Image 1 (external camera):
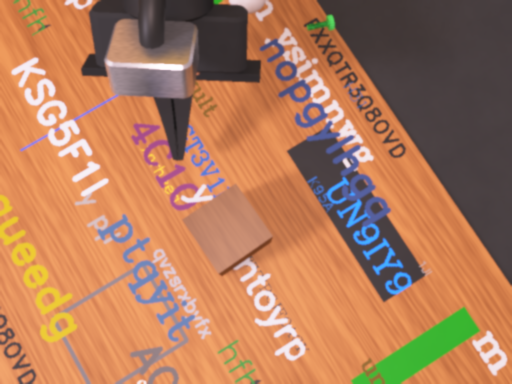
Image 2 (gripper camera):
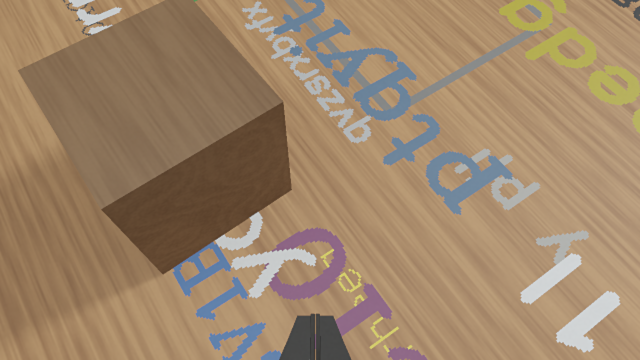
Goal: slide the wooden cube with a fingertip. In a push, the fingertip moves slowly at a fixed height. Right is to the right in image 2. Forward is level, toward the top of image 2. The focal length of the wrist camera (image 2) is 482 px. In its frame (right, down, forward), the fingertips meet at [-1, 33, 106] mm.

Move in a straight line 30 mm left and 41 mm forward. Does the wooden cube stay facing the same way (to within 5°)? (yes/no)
yes

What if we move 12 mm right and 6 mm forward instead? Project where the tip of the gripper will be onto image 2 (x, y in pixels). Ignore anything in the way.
[370, 305]
